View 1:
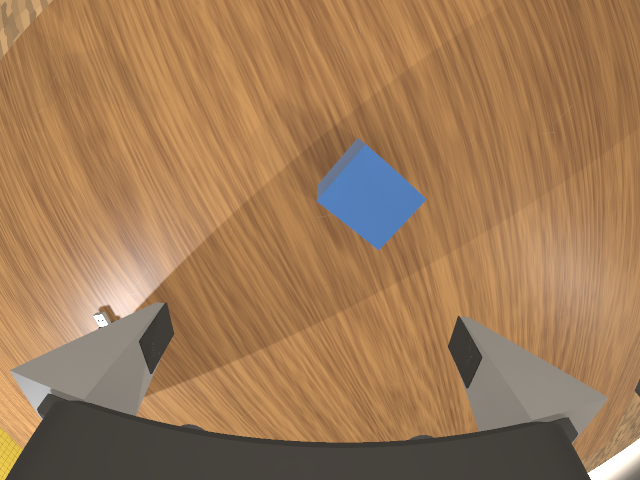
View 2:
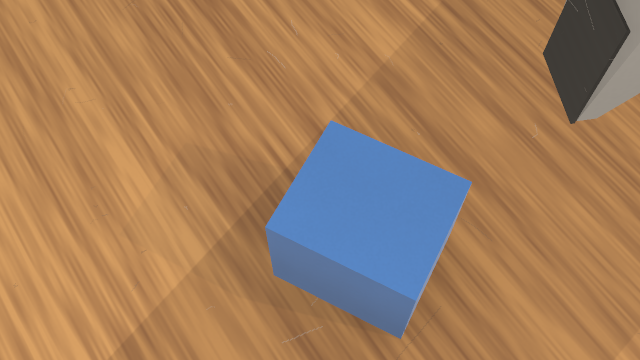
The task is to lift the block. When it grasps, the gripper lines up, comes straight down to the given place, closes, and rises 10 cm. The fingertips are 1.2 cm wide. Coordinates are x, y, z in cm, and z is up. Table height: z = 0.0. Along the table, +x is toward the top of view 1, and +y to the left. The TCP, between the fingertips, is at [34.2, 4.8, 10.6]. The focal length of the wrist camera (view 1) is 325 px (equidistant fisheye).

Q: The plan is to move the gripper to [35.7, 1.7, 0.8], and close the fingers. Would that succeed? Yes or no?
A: Yes

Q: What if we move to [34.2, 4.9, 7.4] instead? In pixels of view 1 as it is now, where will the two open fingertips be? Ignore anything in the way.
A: [200, 269] and [423, 280]

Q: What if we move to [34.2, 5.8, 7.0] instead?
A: [184, 264] and [399, 276]

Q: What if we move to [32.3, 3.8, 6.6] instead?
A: [236, 301] and [435, 309]

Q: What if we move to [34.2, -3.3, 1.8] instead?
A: [386, 222] and [520, 231]

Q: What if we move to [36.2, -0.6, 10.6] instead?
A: [350, 262] and [594, 269]

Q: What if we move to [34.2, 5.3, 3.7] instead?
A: [218, 235] and [396, 243]

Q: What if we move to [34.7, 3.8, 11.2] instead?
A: [191, 317] and [492, 326]
